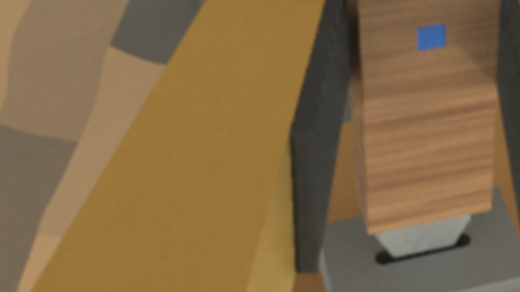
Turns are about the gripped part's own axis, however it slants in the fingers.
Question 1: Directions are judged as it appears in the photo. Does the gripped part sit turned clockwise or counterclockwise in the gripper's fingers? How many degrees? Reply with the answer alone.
15° counterclockwise
